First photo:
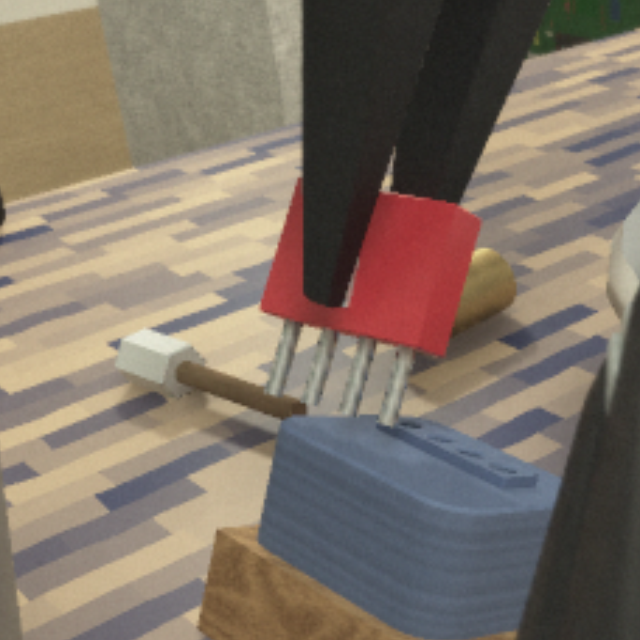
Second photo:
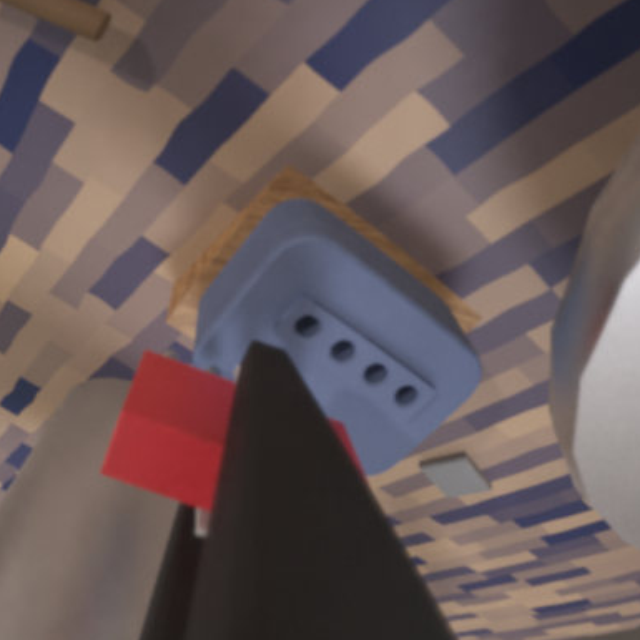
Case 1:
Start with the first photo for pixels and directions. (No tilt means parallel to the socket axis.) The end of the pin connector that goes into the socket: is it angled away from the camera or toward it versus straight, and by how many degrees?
Toward the camera, 14°

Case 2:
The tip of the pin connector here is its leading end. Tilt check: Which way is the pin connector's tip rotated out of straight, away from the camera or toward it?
The tip is rotated 14° toward the camera.

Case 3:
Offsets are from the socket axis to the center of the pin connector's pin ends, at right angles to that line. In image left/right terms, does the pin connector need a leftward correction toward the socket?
No

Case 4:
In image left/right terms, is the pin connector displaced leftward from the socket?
Yes

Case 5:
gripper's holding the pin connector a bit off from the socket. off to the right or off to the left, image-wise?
to the left

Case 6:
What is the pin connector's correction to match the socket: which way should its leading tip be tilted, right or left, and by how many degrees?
Right, 4 degrees
